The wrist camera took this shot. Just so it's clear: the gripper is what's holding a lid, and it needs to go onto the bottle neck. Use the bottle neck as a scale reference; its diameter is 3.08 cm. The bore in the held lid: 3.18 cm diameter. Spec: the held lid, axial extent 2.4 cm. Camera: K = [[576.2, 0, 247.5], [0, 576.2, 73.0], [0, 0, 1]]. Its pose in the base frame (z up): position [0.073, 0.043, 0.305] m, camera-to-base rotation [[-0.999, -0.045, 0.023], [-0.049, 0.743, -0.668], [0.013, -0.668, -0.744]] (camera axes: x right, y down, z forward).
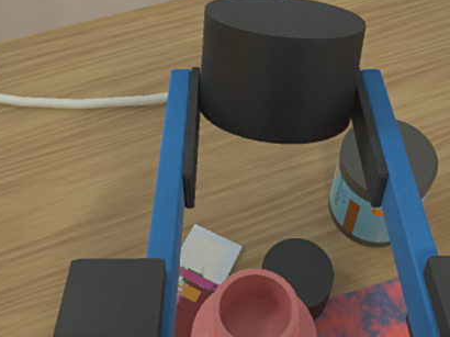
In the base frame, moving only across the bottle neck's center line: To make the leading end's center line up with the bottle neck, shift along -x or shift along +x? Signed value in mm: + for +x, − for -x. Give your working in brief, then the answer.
Move right ≈ -2.1 mm, along [-1.00, 0.02, 0.01]
Move to the far side ≈ -0.2 mm, along [-0.02, -0.99, -0.15]
x: -2.1 × -1.0 + -0.2 × -0.02 = 2.1 mm
So: +2.1
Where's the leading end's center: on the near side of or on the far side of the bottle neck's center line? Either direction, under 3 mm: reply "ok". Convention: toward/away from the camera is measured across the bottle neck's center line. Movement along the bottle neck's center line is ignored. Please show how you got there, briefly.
Leading end at [274, 109], bottle neck at [255, 307]
Gap along the axis ≈ 92.6 mm
Pushed straight on, it lands at [261, 307]
Its miss has a component of 0.6 px to the far side
Scale that way ≈ 2.76 px/mm
Offset = 0.6 / 2.76 = 0.2 mm
So: ok
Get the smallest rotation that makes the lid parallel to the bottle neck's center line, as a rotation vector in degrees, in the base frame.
[-19, 3, 1]
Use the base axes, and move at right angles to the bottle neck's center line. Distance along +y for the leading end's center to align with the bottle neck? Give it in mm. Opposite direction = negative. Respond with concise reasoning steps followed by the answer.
Move right ≈ -2.1 mm, along [-1.00, 0.02, 0.01]
Move to the far side ≈ -0.2 mm, along [-0.02, -0.99, -0.15]
y: -2.1 × 0.02 + -0.2 × -0.99 = 0.2 mm
So: +0.2
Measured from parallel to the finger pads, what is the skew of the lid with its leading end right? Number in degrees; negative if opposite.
-4
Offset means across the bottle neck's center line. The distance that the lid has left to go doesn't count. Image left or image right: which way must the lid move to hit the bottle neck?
Image left
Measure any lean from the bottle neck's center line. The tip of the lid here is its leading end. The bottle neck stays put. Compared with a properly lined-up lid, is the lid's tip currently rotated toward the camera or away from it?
The tip is rotated 19° toward the camera.
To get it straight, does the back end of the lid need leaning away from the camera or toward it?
Toward the camera
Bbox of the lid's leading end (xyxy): [198, 81, 350, 145]
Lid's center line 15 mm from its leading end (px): [280, 50]
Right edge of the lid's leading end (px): [349, 117]
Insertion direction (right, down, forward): [-0.02, 0.77, 0.63]
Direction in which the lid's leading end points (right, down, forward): [-0.09, 0.93, 0.35]
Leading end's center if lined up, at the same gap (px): [265, 109]
